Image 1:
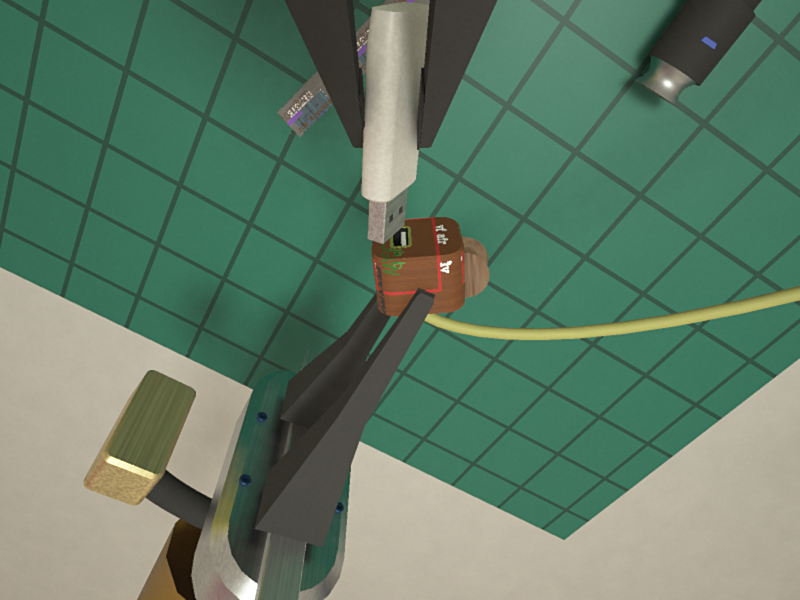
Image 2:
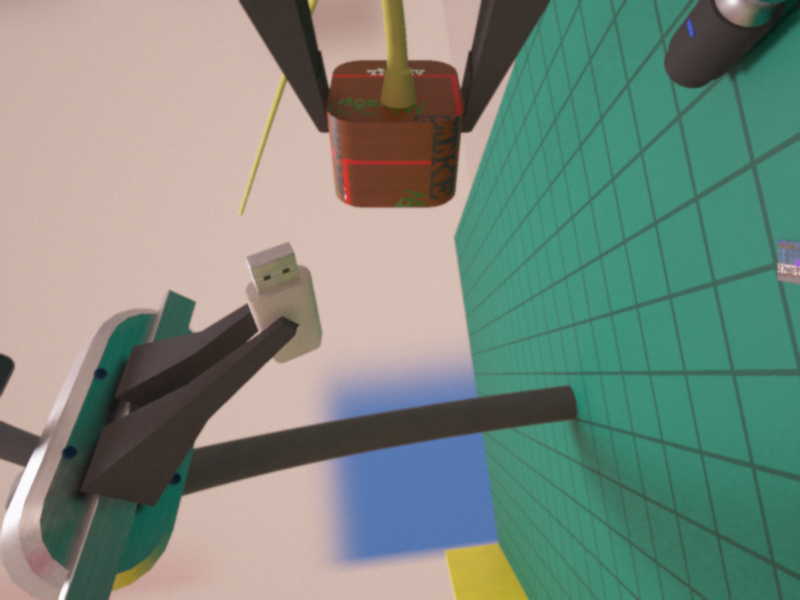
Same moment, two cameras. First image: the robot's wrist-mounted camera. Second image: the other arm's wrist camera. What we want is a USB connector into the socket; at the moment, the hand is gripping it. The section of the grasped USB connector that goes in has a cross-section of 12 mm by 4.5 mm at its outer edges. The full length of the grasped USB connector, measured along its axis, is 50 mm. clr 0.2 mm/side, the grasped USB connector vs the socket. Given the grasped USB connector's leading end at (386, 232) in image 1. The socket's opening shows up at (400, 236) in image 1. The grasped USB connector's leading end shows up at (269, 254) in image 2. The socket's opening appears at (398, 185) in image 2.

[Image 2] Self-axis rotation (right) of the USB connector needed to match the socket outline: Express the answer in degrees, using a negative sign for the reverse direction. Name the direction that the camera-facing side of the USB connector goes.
-27

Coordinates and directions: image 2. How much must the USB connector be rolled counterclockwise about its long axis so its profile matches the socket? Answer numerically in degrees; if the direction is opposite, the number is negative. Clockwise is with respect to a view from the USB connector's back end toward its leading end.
+27

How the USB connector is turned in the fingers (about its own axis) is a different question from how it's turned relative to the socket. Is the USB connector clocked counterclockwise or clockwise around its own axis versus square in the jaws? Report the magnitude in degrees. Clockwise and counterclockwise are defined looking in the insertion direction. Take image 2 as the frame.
Clockwise, 27°

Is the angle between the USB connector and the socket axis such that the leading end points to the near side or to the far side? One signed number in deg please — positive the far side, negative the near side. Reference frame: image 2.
-9

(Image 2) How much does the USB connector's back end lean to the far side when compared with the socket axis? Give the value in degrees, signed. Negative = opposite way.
+9
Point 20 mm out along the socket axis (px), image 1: (395, 178)
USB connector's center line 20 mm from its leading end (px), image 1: (391, 155)
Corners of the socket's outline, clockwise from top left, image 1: (393, 228), (407, 227), (408, 245), (393, 246)
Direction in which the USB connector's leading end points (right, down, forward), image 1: [-0.08, 0.81, 0.59]
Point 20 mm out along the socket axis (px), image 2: (398, 249)
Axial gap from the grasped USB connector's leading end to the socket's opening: 19.2 mm
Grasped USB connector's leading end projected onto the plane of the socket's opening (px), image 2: (254, 192)
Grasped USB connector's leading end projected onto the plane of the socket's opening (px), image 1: (393, 295)

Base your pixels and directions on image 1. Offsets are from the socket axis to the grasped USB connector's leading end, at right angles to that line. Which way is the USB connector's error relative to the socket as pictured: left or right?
Left

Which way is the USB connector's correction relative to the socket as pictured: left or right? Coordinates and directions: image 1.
Right
